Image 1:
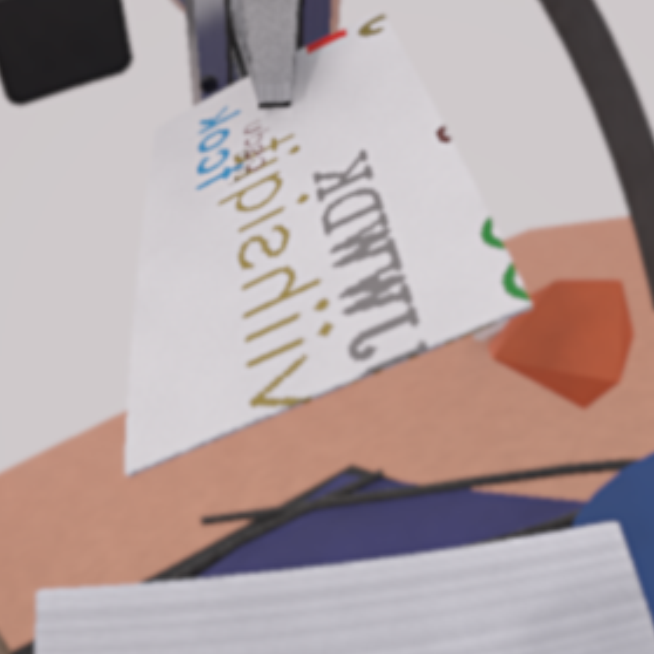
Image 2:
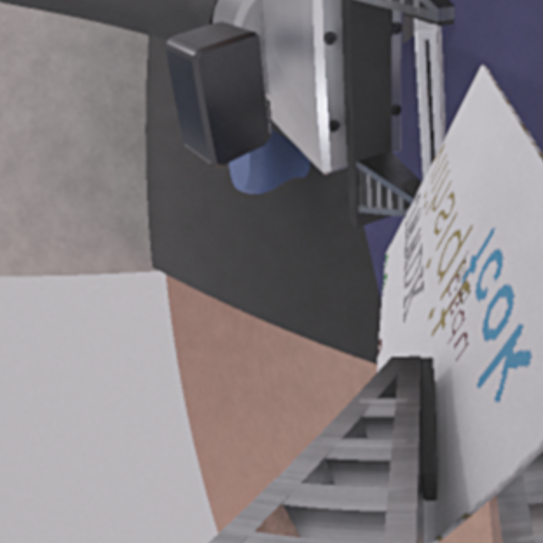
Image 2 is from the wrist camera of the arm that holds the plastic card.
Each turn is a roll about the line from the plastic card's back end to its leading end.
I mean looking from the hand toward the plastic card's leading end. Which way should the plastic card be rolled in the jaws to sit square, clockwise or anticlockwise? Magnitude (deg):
27.9° anticlockwise

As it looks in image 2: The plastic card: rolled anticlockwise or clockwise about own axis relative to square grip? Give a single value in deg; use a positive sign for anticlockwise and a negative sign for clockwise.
-27.9

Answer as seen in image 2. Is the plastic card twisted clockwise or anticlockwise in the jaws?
clockwise
